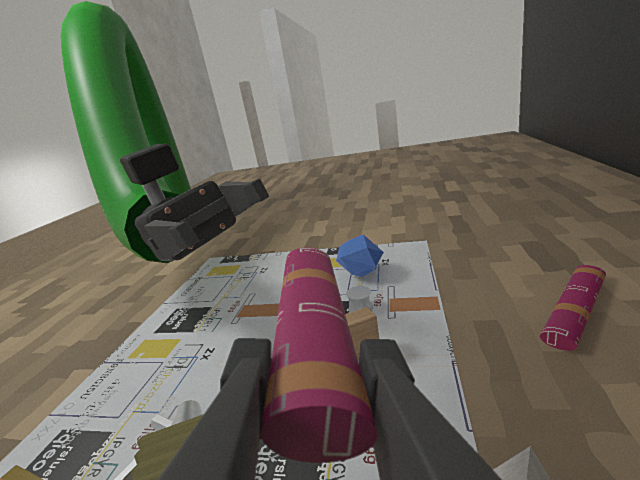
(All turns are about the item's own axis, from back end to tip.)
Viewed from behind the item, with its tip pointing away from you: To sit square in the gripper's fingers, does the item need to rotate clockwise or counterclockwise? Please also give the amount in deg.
3 deg counterclockwise
